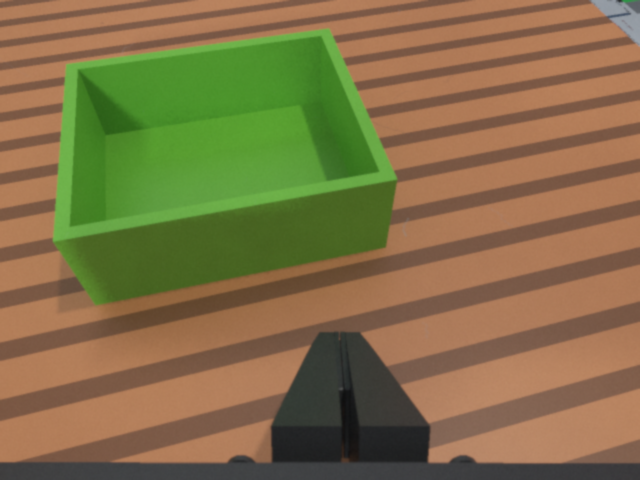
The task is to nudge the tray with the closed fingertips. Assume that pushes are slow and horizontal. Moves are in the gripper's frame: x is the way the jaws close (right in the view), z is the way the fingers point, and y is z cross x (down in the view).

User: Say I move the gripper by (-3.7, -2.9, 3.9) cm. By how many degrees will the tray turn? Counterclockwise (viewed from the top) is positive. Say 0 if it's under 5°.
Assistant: -10

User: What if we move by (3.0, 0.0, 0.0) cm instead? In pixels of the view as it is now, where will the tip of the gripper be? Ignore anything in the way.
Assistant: (455, 361)

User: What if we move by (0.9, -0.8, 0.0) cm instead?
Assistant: (373, 332)

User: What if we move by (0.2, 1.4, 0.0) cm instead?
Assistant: (347, 409)

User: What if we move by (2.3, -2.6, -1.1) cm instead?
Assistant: (442, 281)
